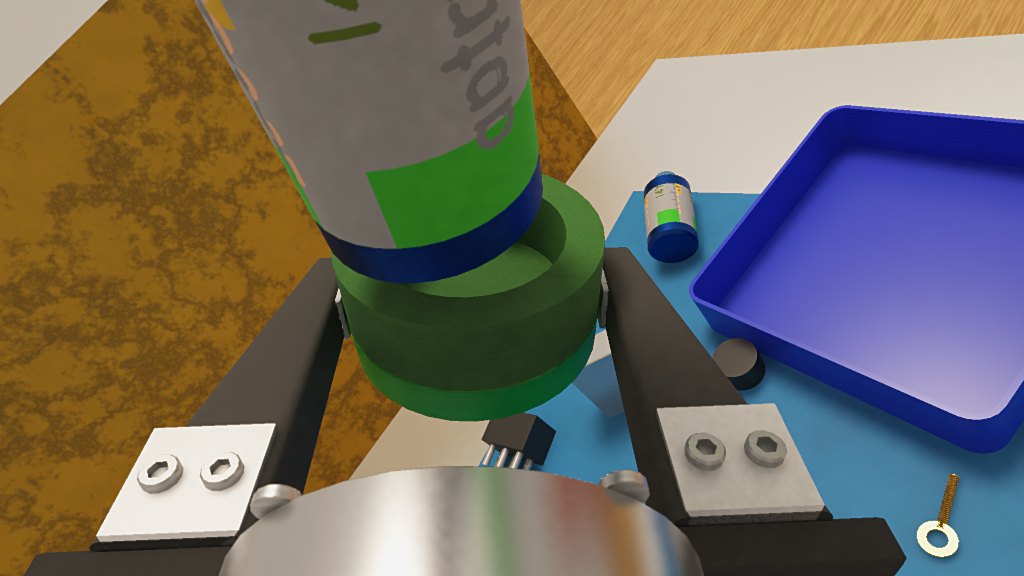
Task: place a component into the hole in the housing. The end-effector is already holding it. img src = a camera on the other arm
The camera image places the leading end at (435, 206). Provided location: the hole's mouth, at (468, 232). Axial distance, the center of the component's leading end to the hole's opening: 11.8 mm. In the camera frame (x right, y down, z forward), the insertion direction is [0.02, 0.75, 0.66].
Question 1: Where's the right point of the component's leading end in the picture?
(529, 188)
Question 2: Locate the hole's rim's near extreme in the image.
(477, 296)
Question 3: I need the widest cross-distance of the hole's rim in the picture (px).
196 px
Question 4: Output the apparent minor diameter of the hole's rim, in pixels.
115 px
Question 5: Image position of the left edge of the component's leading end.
(340, 224)
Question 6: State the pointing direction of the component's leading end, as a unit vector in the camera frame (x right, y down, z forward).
[0.13, 0.63, 0.77]
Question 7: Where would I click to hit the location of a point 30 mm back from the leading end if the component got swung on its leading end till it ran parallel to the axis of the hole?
(409, 1)
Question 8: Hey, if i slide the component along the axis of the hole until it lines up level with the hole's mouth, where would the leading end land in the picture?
(442, 265)
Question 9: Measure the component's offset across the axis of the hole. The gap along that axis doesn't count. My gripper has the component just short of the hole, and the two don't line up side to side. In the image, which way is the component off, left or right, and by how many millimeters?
Left, 5.2 mm
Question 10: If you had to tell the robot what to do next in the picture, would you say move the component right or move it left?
I'd say move it right.
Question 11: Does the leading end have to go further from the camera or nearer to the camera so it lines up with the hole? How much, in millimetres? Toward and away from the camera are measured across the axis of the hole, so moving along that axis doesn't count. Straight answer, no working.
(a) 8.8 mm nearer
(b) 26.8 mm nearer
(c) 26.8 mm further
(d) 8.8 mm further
d
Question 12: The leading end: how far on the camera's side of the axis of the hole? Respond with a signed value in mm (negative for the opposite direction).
8.8
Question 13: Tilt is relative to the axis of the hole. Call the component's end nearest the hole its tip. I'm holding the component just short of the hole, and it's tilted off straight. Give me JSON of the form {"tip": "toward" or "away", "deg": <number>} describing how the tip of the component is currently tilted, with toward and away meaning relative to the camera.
{"tip": "away", "deg": 9}
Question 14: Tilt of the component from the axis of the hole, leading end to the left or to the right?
right
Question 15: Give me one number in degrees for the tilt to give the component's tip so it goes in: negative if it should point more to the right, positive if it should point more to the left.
+8°
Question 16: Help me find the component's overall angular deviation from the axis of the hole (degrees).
12 degrees
